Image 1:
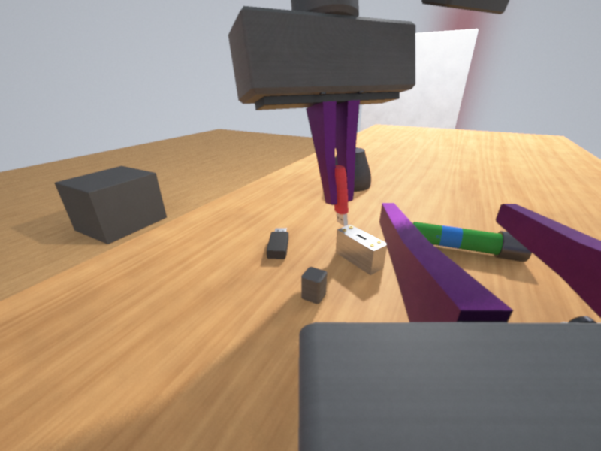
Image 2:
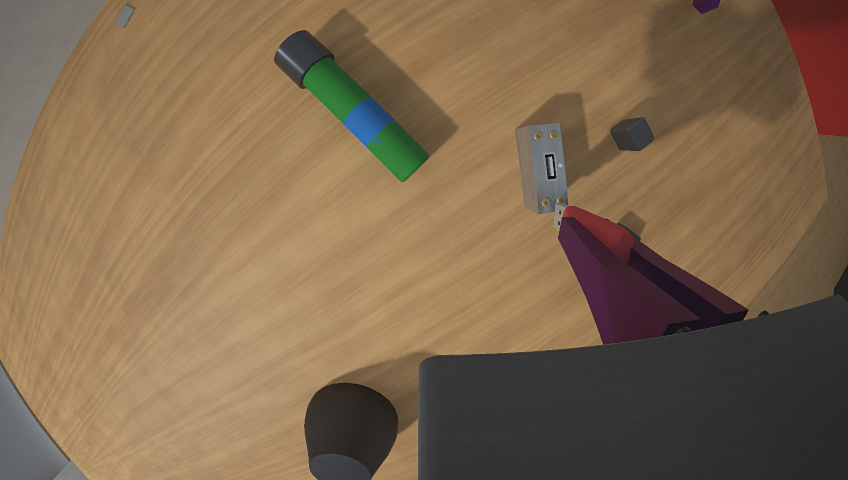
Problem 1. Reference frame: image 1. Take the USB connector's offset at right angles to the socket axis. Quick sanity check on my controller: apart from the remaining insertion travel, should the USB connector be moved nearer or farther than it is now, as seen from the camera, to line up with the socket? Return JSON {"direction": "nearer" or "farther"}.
{"direction": "nearer"}

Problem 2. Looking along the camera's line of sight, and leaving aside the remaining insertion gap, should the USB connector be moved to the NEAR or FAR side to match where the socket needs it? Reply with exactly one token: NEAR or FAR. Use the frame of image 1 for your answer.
NEAR

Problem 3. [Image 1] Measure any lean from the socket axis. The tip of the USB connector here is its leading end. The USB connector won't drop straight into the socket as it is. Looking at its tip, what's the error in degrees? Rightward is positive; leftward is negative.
+7°

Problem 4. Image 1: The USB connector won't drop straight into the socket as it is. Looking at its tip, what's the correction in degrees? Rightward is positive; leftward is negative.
-7°

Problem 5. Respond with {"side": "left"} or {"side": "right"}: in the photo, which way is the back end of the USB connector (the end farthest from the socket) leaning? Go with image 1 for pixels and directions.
{"side": "left"}

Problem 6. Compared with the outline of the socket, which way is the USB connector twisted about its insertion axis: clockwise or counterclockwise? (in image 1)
It's twisted clockwise.

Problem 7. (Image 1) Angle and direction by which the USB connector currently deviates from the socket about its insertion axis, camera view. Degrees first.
10° clockwise

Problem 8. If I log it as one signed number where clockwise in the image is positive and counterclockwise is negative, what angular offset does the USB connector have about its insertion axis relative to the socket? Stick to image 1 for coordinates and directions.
10°

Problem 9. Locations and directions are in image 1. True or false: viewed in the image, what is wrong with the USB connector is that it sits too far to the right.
False
